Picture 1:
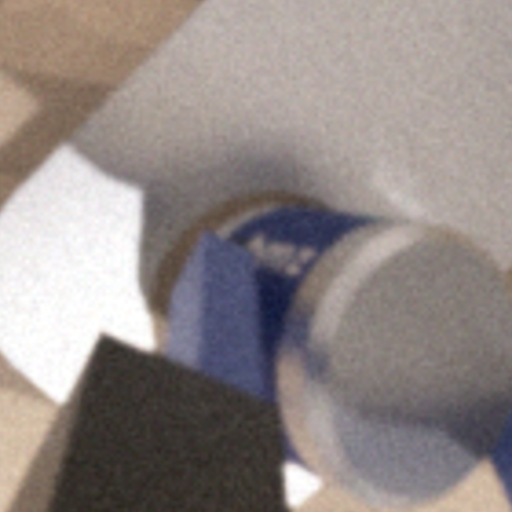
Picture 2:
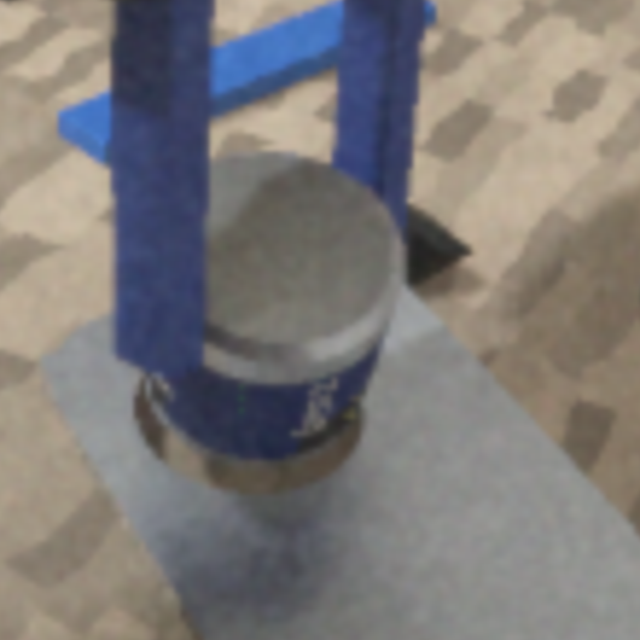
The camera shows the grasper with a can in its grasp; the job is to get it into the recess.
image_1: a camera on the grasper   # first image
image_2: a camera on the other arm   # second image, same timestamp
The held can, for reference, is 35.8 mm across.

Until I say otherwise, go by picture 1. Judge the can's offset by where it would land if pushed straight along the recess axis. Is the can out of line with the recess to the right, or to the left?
left
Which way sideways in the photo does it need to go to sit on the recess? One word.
right
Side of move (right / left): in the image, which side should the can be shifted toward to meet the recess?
Right
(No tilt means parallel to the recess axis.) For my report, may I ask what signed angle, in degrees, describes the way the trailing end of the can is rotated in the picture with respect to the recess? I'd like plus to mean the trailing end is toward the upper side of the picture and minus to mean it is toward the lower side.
+6°
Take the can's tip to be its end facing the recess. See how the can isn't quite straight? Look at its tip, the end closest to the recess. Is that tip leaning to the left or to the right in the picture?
Left
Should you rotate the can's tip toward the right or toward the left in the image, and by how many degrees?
Toward the right, 16°
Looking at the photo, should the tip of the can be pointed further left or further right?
It should be pointed further right.
